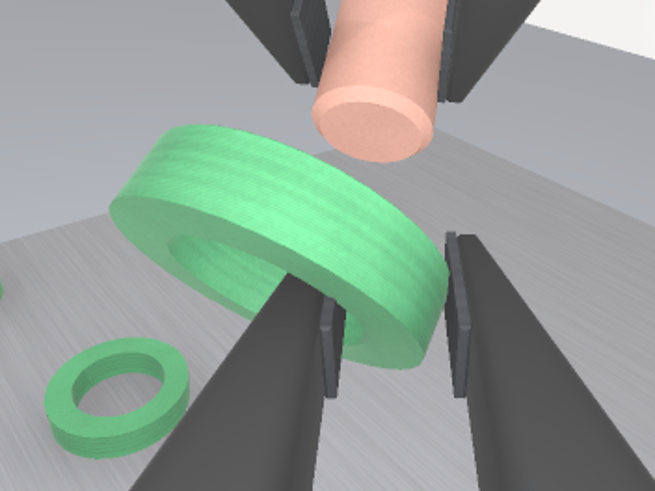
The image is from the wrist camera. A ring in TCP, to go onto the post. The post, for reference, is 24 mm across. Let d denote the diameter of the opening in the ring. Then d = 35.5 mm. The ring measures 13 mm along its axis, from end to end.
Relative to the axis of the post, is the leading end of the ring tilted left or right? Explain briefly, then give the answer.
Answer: Leading end at (302, 229)
10 mm back along its center line: (275, 280)
If it were straight, that would be at (289, 284)
The difference has a component of 14.5 px left
At about 6.15 px/mm, that's 14.5 / 6.15 = 2.4 mm
Its back end leans asin(2.4 / 10) = 14° that way, so its leading end points right
Answer: Right
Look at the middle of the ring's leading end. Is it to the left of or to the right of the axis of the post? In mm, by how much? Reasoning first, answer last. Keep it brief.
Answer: Leading end at (302, 229), post at (370, 134)
Gap along the axis ≈ 23.0 mm
Pushed straight on, it lands at (329, 122)
Its miss has a component of 42.9 px left
Scale that way ≈ 5.22 px/mm
Offset = 42.9 / 5.22 = 8.2 mm
Answer: 8.2 mm left
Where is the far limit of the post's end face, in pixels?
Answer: (363, 160)
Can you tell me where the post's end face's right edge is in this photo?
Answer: (420, 146)
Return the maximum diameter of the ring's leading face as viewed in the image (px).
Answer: 327
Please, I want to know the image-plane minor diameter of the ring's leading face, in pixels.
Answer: 115
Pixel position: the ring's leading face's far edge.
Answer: (297, 276)
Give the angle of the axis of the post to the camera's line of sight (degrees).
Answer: 56
